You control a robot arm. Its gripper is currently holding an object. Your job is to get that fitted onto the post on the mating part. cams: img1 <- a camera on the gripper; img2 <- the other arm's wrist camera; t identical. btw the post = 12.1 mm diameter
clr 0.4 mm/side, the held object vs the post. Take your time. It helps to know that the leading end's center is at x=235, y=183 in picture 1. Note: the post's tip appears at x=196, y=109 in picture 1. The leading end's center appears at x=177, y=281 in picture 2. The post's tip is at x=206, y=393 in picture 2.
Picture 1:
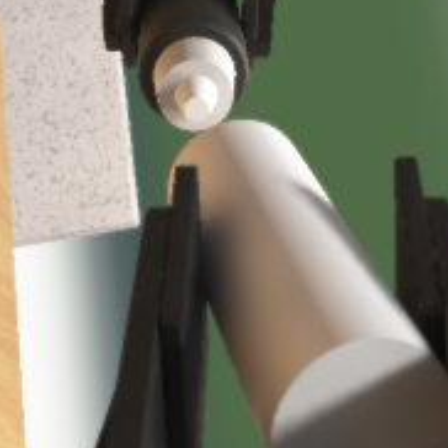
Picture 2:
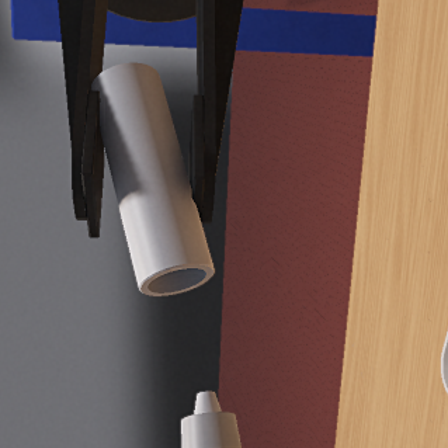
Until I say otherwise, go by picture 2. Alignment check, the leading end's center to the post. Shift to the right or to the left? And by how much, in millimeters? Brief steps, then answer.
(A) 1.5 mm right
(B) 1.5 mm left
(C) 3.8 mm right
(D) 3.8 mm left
Leading end at x=177, y=281, post at x=206, y=393
Gap along the axis ≈ 24.8 mm
Pushed straight on, it lands at x=187, y=394
Its miss has a component of 18.9 px to the left
Scale that way ≈ 4.95 px/mm
Offset = 18.9 / 4.95 = 3.8 mm
Answer: C
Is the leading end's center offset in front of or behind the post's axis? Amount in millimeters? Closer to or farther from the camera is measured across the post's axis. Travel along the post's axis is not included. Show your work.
Picture 2: leading end at x=177, y=281, post at x=206, y=393
Picture 1: leading end at x=235, y=183, post at x=196, y=109
Let g be the gap along the axis, d the offset away from picture 2's camera, and s the offset to the right in picture 2
s ≈ -3.8 mm
In picture 2 it looks 24.3 mm out along the axis: 0.97 g - 0.24 d = 24.3
In picture 1 it looks 9.2 mm out along the axis: 0.4 g + 0.91 d - 0.09 s = 9.2
Solving: g = 24.8 mm, d = -1.2 mm
Answer: 1.2 mm in front
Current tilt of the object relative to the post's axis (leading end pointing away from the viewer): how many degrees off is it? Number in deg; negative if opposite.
+2
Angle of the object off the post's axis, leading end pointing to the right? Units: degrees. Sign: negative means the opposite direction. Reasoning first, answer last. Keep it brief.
Leading end at x=177, y=281
50 mm back along its center line: x=126, y=87
If it were straight, that would be at x=160, y=87
The difference has a component of 33.8 px to the left
At about 4.24 px/mm, that's 33.8 / 4.24 = 8.0 mm
Its back end leans asin(8.0 / 50) = 9° that way, so its leading end points to the right
Answer: +9
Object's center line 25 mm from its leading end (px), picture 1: x=287, y=283
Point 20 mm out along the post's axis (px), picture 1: x=201, y=174
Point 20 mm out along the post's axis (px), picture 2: x=197, y=302
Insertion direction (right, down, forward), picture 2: [0.11, 0.92, -0.37]
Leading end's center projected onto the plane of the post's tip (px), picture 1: x=224, y=102
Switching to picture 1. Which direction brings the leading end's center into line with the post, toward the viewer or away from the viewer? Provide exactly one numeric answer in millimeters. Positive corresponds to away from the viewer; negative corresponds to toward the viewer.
+0.6
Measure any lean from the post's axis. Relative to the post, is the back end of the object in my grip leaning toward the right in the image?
Yes
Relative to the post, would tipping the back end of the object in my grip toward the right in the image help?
No
